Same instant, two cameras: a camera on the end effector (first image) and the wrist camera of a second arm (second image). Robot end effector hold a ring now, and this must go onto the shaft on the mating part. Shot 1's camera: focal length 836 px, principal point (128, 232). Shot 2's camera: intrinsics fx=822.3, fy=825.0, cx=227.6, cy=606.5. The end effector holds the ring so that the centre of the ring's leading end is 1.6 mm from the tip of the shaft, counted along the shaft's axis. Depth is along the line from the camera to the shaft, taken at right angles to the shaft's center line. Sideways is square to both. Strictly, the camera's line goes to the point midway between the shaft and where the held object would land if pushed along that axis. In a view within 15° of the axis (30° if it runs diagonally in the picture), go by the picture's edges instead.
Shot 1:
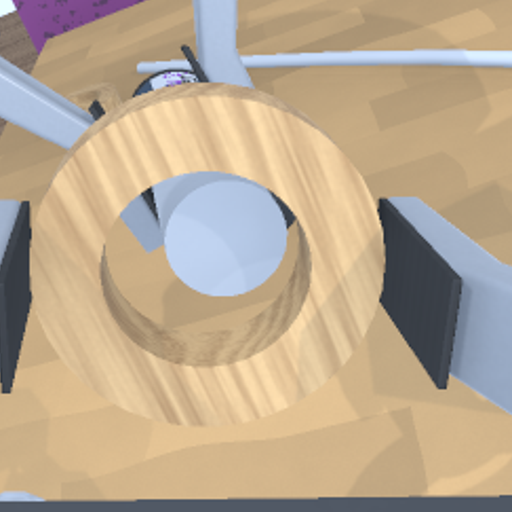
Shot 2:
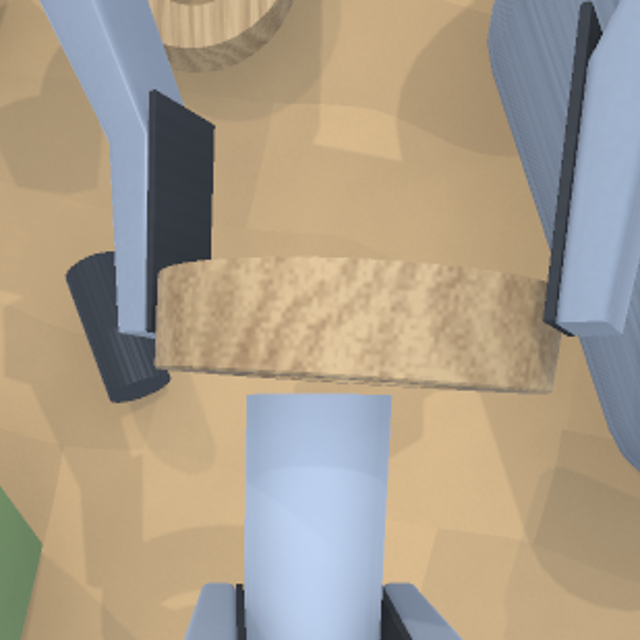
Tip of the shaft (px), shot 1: (226, 240)
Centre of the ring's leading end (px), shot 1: (201, 245)
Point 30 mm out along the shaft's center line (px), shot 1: (264, 332)
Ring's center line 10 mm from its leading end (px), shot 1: (205, 272)
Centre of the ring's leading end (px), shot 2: (347, 381)
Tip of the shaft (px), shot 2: (318, 395)
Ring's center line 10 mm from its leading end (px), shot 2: (356, 293)
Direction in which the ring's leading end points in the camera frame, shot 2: [-0.06, 0.96, 0.26]
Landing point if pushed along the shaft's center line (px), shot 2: (347, 395)
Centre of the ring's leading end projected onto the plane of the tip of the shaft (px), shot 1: (200, 241)

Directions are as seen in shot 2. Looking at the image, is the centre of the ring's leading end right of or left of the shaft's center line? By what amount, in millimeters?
Right, 3 mm

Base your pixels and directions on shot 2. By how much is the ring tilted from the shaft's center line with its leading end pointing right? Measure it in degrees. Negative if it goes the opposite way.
-3

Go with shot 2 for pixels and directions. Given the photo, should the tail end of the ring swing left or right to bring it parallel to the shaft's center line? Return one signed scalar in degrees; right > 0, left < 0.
-3

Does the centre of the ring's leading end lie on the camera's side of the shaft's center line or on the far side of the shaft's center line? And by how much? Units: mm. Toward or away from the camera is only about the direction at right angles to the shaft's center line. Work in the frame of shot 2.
Camera's side, 1 mm

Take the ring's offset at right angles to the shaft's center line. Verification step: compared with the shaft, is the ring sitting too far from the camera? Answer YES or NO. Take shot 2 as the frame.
NO

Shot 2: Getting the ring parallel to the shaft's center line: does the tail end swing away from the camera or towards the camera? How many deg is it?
Away, 1°

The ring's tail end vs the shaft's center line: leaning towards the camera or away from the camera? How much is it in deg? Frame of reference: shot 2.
Towards, 1°

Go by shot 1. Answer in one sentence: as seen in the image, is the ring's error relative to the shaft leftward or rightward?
Its error is leftward.

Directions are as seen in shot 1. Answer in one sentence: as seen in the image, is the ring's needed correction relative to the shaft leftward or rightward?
Its needed correction is rightward.
